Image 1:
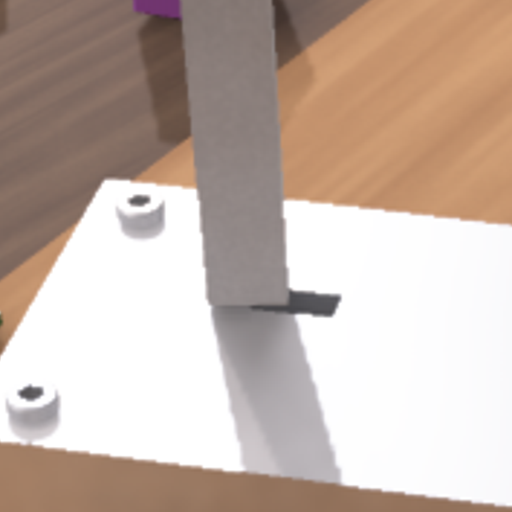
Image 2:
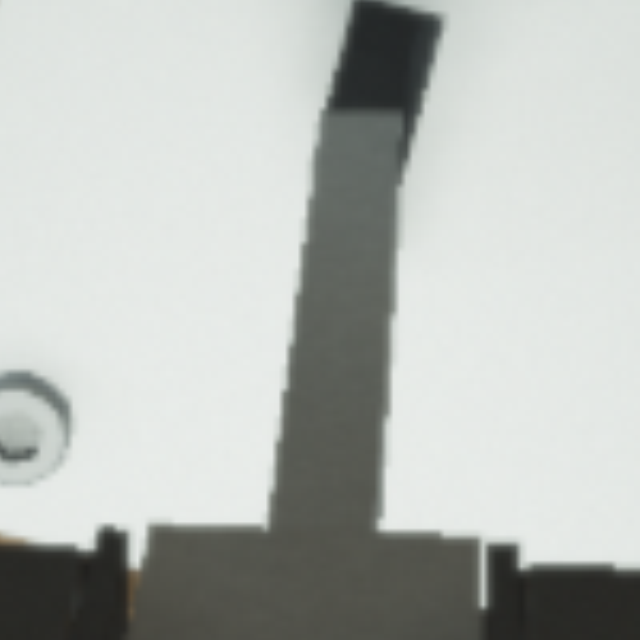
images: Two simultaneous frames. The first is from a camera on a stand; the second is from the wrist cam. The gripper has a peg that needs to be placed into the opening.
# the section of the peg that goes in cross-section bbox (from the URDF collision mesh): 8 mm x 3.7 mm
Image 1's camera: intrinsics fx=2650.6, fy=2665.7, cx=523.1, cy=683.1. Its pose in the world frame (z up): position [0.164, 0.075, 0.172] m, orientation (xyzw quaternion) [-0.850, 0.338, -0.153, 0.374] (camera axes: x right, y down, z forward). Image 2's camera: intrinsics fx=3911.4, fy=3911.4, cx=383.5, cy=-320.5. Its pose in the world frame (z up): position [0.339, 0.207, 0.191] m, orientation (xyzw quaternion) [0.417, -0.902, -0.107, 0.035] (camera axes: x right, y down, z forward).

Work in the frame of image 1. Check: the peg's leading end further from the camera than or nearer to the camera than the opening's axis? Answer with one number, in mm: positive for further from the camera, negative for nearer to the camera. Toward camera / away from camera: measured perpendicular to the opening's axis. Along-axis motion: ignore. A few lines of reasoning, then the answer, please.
Image 1: tip at [248, 296], opening at [296, 301]
Image 2: tip at [359, 193], opening at [377, 92]
Let g be the gap along the axis, d the offset away from image 1's camera, and s the offset to the right in image 1
s ≈ -4.7 mm
In image 1 it looks 0.7 mm out along the axis: 0.83 g + 0.56 d + 0.01 s = 0.7
In image 2 it looks -0.4 mm across the axis (right is positive): -0.99 d - 0.14 s = -0.4
Solving: g = 0.2 mm, d = 1.1 mm
=> 1.1

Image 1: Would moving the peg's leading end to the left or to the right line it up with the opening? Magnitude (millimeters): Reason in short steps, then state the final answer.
Tip at [248, 296], opening at [296, 301]
Gap along the axis ≈ 0.2 mm
Pushed straight in, it lands at [248, 298]
Its miss has a component of 47.8 px to the left
Scale that way ≈ 10.21 px/mm
Offset = 47.8 / 10.21 = 4.7 mm
=> Right, 4.7 mm

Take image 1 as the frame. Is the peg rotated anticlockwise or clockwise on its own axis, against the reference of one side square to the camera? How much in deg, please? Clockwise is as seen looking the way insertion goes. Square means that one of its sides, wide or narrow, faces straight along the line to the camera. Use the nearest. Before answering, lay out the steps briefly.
Across its tip, its midline runs from [207, 297] to [289, 296]
Square to the camera, that would run from [207, 299] to [288, 294]
So it's rolled about 5° clockwise
=> Clockwise, 5°

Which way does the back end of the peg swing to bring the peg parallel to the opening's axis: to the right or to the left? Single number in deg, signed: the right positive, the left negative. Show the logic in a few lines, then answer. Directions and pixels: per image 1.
Tip at [248, 296]
30 mm back along its center line: [227, 18]
If it were straight, that would be at [227, 18]
The difference has a component of 0.0 px to the right
At about 11.07 px/mm, that's 0.0 / 11.07 = 0.0 mm
Its back end leans asin(0.0 / 30) = 0° that way
=> 0

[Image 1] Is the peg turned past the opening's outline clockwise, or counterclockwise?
counterclockwise
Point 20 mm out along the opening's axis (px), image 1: [286, 121]
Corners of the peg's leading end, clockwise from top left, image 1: [209, 286], [289, 285], [288, 307], [206, 307]
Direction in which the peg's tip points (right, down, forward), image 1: [-0.01, 0.74, 0.67]
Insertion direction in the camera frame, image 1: [-0.01, 0.74, 0.67]
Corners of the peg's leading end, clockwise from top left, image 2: [320, 107], [402, 110], [397, 277], [316, 274]
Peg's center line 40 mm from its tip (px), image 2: [321, 591]
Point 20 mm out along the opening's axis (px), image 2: [363, 255]
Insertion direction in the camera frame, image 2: [0.03, -0.22, 0.97]
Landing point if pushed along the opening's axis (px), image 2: [359, 191]

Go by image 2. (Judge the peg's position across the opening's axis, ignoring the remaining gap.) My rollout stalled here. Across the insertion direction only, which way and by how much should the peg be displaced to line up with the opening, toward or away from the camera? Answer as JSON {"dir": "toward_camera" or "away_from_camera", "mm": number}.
{"dir": "toward_camera", "mm": 4.8}

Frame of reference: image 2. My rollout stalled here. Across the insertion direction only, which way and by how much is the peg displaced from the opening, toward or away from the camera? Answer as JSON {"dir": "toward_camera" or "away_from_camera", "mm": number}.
{"dir": "away_from_camera", "mm": 4.8}
